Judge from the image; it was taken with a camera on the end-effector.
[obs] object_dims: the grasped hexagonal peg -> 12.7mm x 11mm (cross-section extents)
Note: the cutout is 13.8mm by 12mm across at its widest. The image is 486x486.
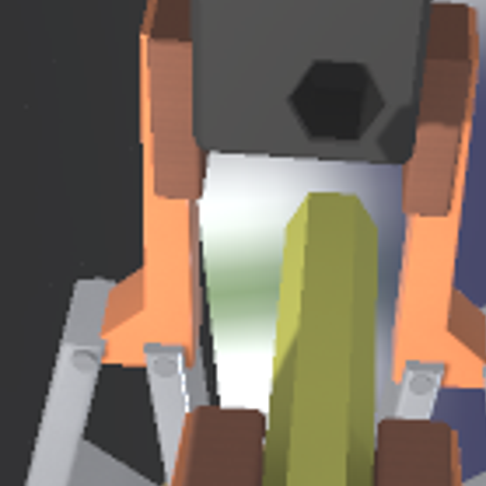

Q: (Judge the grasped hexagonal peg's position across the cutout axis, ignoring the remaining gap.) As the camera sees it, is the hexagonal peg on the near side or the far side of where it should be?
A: the far side

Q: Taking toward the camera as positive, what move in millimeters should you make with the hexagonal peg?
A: 7 mm

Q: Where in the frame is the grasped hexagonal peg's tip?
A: (331, 227)

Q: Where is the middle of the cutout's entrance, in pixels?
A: (337, 103)

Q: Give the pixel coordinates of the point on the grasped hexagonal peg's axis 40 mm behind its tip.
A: (321, 424)

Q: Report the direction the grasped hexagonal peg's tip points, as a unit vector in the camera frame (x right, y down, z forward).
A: [0.04, -0.74, 0.67]

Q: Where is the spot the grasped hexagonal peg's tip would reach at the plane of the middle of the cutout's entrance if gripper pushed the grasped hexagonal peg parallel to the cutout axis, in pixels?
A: (336, 150)

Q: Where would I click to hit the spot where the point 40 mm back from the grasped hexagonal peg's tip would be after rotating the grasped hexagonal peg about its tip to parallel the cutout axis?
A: (321, 424)
